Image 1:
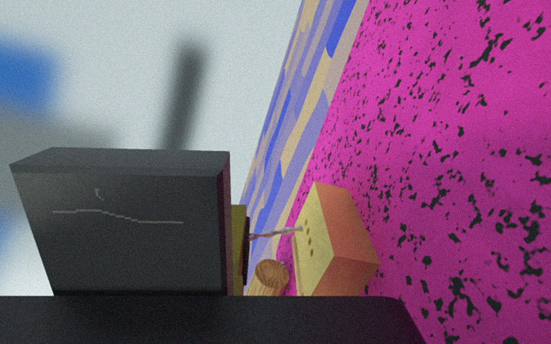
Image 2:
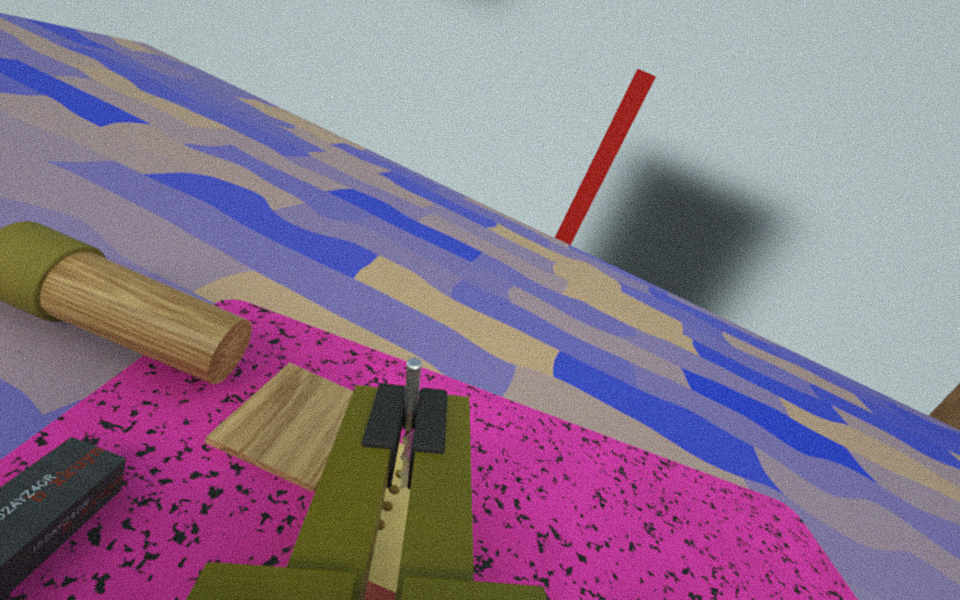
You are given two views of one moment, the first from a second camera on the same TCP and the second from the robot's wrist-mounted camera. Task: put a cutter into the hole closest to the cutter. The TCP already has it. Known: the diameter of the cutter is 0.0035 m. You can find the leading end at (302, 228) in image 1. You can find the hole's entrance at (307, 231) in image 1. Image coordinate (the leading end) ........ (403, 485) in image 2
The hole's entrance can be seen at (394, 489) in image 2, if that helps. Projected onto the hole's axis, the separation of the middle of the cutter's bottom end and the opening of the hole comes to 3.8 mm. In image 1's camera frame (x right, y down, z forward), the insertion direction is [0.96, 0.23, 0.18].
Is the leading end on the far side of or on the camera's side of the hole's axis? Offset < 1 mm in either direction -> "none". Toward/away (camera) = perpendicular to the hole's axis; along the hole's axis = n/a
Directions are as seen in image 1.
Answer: Camera's side
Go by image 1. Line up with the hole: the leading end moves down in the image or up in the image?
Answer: Down
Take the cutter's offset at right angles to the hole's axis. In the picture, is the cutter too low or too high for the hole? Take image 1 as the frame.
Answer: It's too high in the picture.
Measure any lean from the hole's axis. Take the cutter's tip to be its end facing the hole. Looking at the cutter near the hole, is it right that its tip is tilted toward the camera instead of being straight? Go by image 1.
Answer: No
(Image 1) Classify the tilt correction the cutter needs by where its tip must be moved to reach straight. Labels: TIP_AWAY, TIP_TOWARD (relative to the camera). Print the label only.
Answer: TIP_TOWARD
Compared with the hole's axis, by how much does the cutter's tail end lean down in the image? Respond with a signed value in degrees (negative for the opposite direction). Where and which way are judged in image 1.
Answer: 19
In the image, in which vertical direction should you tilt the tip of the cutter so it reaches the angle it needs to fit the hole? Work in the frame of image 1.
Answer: Down
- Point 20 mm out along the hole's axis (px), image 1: (269, 223)
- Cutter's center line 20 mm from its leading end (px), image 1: (263, 235)
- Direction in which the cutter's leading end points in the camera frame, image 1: [0.94, -0.09, 0.32]
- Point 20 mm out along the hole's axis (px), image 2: (415, 441)
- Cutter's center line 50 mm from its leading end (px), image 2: (413, 375)
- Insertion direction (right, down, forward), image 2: [-0.38, 0.84, 0.38]
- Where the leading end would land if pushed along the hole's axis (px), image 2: (399, 494)
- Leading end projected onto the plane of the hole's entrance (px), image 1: (309, 229)
